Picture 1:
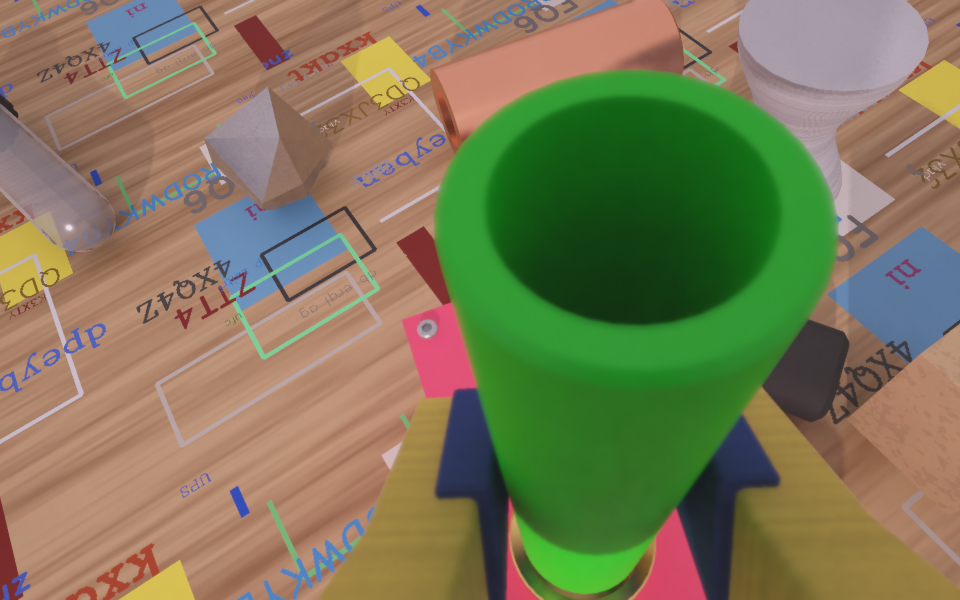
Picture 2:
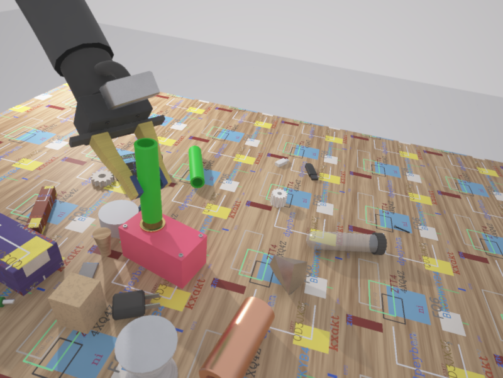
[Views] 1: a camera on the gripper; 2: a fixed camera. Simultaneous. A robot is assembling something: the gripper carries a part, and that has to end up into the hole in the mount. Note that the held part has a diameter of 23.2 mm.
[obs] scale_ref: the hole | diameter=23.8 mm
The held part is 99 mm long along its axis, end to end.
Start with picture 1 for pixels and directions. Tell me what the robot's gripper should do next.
It's lined up and straight, so slide it straight in.
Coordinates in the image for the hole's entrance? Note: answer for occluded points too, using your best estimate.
(581, 535)
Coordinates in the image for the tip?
(581, 527)
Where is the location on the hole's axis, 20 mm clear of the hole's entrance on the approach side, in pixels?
(584, 514)
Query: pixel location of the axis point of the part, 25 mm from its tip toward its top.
(585, 496)
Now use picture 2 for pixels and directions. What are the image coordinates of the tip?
(152, 217)
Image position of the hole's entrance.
(152, 222)
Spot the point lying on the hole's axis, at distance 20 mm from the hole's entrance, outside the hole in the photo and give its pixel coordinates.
(151, 209)
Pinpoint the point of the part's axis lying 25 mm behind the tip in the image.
(150, 200)
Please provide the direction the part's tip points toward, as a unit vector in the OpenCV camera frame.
[-0.11, 0.80, 0.59]
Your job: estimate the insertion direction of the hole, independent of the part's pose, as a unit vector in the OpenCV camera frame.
[-0.11, 0.80, 0.59]
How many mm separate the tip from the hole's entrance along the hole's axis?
8.4 mm
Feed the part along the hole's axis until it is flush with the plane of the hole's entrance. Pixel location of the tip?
(152, 222)
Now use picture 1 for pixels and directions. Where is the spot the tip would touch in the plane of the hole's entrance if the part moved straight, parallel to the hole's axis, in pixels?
(580, 535)
